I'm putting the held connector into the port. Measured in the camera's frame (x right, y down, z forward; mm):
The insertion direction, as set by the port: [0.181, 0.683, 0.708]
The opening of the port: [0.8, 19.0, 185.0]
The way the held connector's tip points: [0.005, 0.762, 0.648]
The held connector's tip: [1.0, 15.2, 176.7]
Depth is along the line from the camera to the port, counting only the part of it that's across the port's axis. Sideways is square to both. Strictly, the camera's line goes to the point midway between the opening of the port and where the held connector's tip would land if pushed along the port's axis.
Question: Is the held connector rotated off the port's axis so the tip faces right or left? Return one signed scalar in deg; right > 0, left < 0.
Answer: -11.1
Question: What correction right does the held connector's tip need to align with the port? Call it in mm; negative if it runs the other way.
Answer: -1.1
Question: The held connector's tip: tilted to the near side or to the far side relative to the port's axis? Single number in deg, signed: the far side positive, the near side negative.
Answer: -3.4
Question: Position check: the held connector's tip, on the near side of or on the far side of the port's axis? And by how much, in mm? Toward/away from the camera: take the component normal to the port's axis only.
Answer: near side, 3.3 mm
